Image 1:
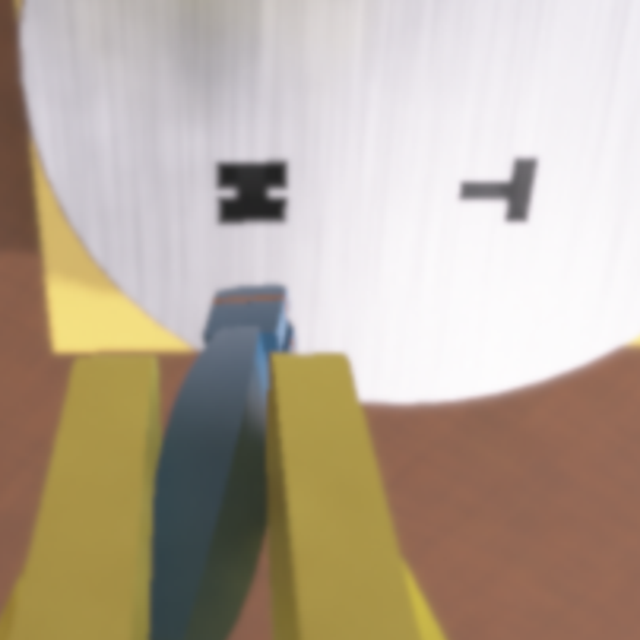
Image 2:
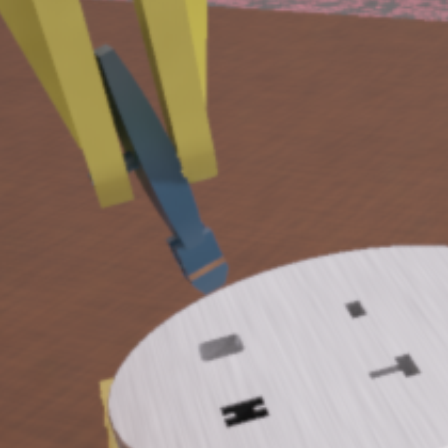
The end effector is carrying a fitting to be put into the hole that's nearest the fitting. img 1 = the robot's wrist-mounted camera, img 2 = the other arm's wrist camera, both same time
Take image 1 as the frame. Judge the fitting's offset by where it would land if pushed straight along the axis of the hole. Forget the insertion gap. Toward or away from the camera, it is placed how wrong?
Too much toward the camera
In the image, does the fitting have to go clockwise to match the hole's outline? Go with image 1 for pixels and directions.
Yes.
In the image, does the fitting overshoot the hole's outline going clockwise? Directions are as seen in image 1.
No.
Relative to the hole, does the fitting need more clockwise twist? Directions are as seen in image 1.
Yes.
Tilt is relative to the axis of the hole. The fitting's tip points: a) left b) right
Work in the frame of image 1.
b
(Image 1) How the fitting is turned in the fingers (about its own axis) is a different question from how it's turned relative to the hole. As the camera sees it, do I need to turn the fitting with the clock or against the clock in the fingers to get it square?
with
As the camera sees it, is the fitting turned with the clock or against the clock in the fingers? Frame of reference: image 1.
against
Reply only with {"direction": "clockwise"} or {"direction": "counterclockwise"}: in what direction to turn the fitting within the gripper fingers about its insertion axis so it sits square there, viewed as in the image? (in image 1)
{"direction": "clockwise"}
